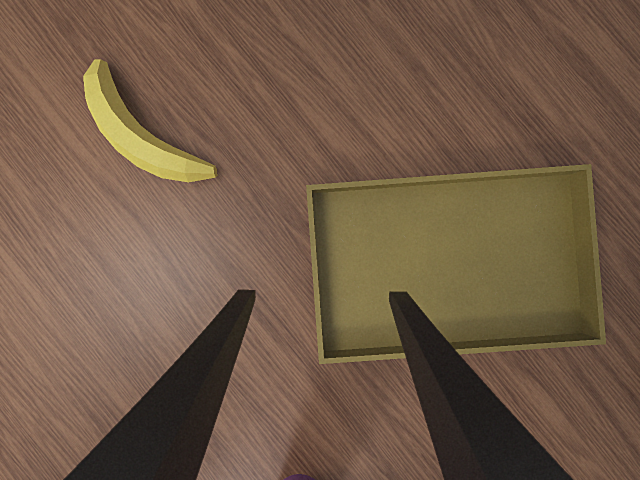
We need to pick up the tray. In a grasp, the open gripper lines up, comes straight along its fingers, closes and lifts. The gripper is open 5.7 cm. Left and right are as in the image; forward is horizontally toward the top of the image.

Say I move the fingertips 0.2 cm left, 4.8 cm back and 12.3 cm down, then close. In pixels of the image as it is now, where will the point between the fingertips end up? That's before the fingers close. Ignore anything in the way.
(319, 329)

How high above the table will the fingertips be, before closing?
0.5 cm

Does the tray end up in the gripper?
Yes

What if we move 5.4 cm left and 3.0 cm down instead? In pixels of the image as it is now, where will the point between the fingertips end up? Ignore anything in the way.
(218, 285)

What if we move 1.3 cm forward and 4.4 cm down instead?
(322, 259)

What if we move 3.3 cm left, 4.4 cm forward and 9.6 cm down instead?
(276, 212)

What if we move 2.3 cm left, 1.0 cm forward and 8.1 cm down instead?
(289, 260)

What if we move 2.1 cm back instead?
(322, 342)

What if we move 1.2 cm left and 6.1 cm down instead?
(302, 278)

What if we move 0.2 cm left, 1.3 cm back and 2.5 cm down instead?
(318, 311)

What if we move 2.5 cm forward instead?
(322, 235)
